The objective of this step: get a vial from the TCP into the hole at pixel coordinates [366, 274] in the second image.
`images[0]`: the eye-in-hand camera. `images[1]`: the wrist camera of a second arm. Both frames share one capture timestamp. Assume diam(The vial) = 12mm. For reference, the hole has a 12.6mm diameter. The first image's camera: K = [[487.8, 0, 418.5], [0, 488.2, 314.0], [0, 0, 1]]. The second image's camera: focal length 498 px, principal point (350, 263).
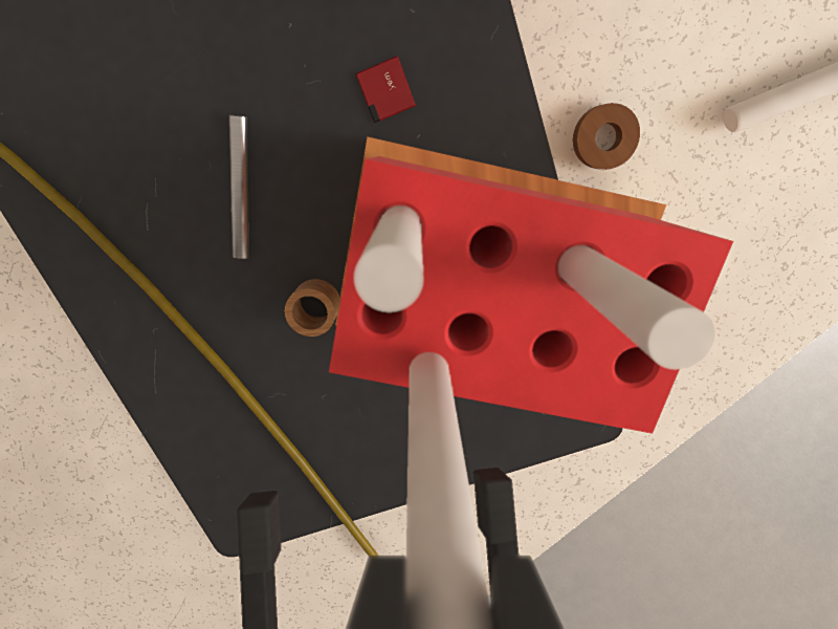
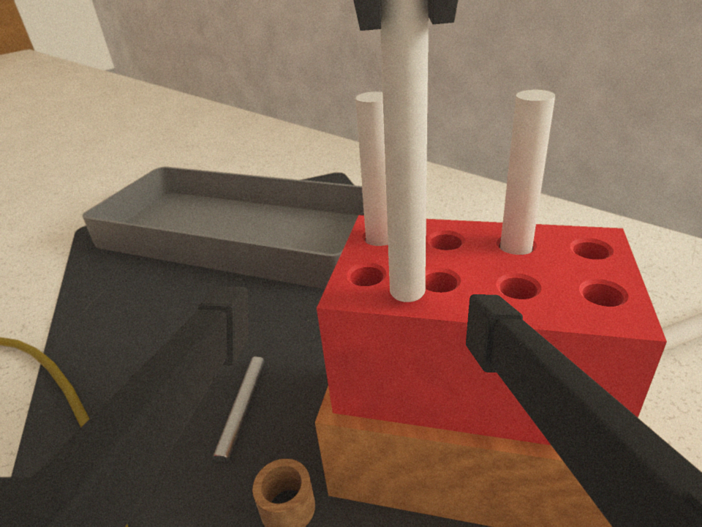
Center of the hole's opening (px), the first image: (381, 316)
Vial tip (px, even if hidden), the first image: (428, 369)
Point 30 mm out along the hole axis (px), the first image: (373, 356)
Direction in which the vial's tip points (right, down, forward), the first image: [-0.01, -0.30, 0.95]
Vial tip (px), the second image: (407, 292)
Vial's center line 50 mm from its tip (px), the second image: (405, 151)
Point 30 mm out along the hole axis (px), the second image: (360, 202)
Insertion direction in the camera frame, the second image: [0.08, 0.82, 0.56]
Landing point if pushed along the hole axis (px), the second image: (407, 299)
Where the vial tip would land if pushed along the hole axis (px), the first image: (428, 364)
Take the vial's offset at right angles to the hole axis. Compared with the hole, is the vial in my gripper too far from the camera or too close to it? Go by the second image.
It's too close to the camera.
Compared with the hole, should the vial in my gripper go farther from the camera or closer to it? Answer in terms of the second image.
It should go farther from the camera.
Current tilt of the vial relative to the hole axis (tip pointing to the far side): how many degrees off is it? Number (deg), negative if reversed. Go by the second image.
-1
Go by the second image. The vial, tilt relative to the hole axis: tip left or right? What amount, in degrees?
0 degrees
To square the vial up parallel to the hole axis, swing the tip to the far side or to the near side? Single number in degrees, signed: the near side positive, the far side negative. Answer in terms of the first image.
1
